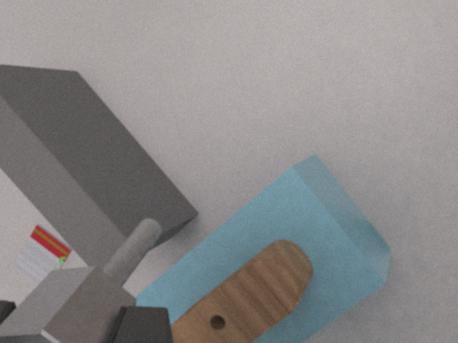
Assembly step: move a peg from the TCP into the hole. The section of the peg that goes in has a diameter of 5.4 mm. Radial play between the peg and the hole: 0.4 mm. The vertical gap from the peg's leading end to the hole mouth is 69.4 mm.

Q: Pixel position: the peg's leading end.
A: (151, 228)
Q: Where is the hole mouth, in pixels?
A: (217, 323)
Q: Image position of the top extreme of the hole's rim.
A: (216, 315)
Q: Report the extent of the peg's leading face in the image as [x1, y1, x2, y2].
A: [140, 218, 162, 237]
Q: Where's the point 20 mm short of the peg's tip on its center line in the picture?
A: (111, 278)
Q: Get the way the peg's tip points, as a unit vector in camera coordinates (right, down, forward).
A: [0.16, -0.57, 0.81]
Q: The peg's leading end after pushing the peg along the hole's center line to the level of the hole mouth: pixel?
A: (238, 185)
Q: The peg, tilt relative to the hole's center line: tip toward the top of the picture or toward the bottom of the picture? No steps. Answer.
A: up
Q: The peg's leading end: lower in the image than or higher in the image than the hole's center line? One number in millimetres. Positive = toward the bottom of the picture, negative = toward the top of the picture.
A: -53.8
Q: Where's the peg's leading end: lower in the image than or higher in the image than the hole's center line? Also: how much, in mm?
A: higher, 53.8 mm
